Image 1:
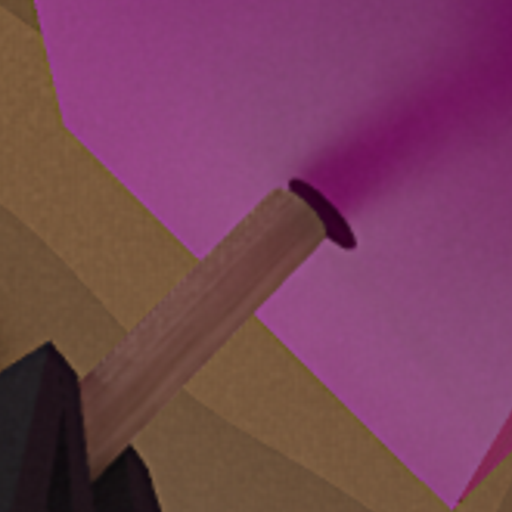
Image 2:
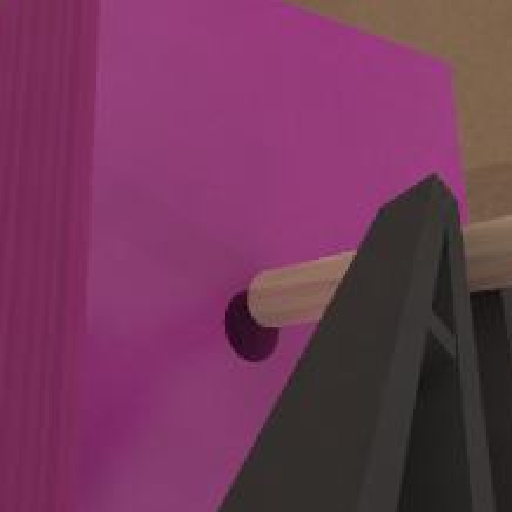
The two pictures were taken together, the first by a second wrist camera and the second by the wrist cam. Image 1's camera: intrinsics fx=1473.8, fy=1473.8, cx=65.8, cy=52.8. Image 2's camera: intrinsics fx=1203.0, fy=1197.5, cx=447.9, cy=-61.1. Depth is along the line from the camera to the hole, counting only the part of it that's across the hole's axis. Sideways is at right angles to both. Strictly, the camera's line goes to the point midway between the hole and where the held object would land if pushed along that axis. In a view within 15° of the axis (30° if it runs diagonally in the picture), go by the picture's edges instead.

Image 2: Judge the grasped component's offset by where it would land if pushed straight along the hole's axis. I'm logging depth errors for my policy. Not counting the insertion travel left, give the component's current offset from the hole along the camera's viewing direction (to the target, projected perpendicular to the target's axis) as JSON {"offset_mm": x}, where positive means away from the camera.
{"offset_mm": 2.8}
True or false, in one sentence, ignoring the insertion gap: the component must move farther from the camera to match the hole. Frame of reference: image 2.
False, it must not move farther from the camera.
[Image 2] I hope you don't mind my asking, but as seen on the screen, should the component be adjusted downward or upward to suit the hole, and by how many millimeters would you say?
Downward, 2.0 mm
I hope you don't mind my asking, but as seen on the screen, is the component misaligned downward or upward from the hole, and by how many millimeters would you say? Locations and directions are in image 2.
Upward, 2.0 mm
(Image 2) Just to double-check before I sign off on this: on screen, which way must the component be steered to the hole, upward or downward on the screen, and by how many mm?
Downward, 2.0 mm
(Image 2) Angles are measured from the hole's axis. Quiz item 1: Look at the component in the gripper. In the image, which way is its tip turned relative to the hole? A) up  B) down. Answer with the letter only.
A
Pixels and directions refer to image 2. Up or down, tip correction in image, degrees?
Down 5°
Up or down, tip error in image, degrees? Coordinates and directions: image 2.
Up 5°
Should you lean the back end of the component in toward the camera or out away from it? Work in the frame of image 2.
away
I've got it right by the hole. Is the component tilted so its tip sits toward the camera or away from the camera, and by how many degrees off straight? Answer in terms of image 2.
Tip away from the camera, 7°
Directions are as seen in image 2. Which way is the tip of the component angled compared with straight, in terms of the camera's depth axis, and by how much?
Away from the camera, 7°
